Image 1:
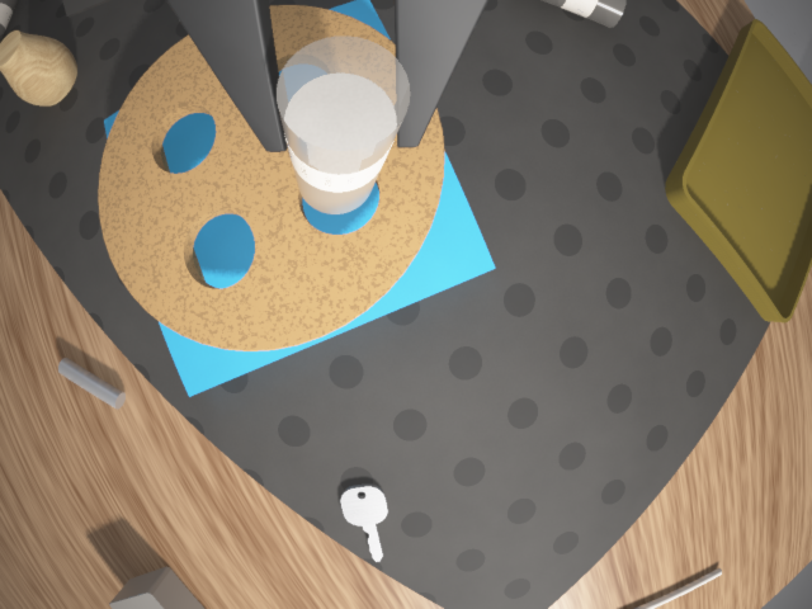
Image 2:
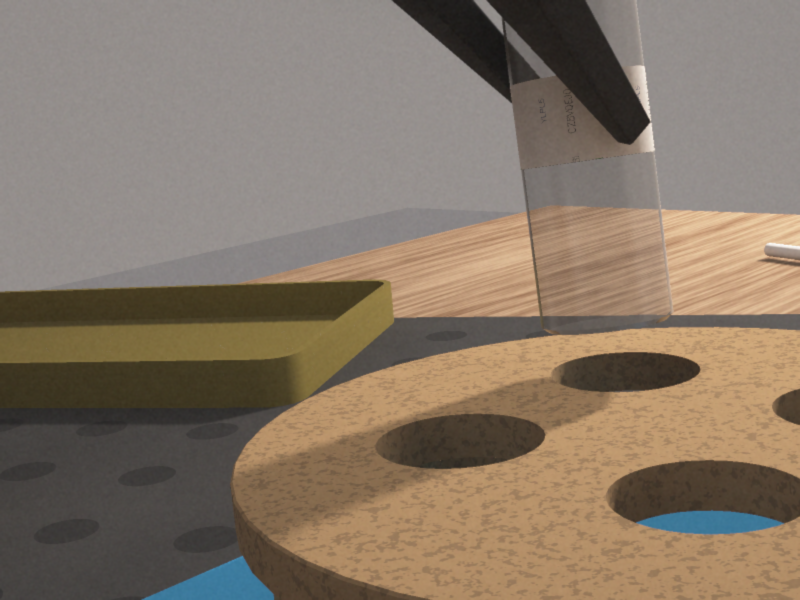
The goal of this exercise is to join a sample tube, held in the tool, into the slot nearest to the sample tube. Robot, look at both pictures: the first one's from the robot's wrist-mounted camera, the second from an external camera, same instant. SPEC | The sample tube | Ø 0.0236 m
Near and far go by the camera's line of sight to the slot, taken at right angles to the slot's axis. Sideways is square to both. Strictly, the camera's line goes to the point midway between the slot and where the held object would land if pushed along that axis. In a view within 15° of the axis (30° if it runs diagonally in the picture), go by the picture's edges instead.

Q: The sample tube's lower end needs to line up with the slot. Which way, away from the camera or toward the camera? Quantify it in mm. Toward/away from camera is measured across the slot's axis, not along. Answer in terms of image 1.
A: Toward, 2.9 mm
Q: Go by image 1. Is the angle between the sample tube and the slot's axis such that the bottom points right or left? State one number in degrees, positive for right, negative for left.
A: -7
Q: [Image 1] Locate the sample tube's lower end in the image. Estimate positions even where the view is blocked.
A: [335, 177]
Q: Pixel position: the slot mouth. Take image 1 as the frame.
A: [338, 194]
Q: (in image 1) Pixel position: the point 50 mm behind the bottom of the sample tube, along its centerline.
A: [341, 110]
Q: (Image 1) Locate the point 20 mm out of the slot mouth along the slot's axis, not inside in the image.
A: [331, 178]
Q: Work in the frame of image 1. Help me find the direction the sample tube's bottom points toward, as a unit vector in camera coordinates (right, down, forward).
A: [-0.18, -0.02, 0.98]
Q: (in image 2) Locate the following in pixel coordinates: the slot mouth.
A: [624, 371]
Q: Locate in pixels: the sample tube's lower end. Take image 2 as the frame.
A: [607, 324]
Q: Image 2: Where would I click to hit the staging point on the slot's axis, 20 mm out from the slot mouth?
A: [619, 263]
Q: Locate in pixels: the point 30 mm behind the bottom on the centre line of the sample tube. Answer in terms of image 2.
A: [586, 158]
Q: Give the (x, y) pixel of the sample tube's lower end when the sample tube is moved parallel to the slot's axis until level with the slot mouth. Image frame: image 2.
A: [610, 374]
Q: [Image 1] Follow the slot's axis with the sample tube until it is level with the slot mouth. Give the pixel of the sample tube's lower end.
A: [338, 185]
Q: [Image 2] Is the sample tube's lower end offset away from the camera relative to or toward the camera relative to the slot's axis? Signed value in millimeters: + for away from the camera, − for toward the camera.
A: -1.7
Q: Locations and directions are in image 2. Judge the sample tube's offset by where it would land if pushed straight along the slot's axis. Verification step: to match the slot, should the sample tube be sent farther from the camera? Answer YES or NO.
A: YES
